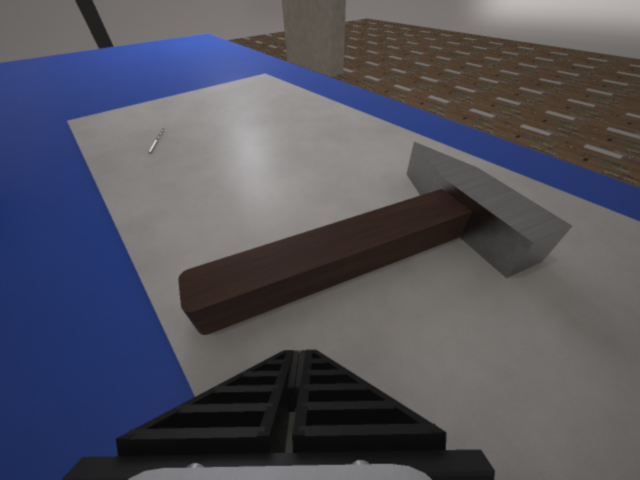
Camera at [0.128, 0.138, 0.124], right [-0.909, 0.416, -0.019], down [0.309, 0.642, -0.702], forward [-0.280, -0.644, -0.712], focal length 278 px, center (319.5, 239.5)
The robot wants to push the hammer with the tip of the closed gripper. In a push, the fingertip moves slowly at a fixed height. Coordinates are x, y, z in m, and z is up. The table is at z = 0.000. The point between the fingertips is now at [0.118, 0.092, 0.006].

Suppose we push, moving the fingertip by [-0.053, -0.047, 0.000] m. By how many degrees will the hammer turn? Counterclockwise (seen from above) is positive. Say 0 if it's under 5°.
-13

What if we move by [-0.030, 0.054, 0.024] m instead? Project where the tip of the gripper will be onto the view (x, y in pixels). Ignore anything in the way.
[477, 465]

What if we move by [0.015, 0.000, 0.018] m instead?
[258, 358]

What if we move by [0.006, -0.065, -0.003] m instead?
[248, 263]

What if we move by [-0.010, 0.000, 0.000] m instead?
[322, 349]
